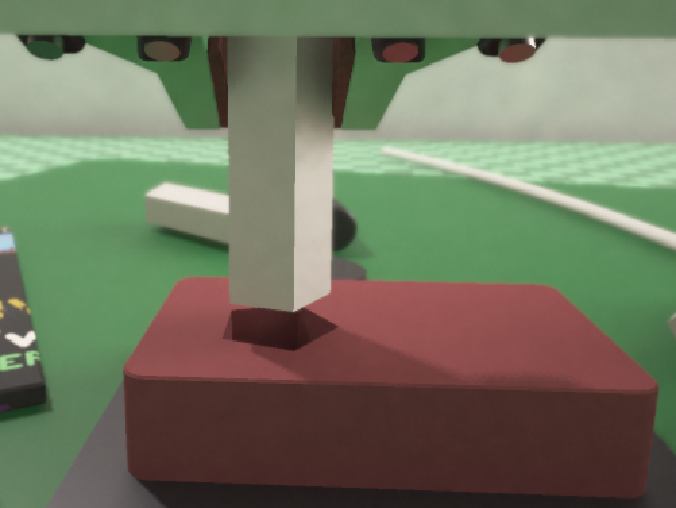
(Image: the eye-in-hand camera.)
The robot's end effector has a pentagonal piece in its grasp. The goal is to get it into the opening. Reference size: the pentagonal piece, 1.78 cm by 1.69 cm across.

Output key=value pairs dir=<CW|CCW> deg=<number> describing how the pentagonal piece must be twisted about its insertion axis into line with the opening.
dir=CW deg=3

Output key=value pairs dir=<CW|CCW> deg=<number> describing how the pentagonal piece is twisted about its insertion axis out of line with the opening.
dir=CCW deg=3

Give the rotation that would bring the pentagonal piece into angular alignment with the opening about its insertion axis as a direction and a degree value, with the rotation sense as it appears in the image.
clockwise 3 deg

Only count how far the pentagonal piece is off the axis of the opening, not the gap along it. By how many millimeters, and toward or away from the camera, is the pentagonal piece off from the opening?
1.3 mm toward the camera.

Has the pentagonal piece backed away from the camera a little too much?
No

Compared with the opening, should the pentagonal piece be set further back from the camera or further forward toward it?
Further back
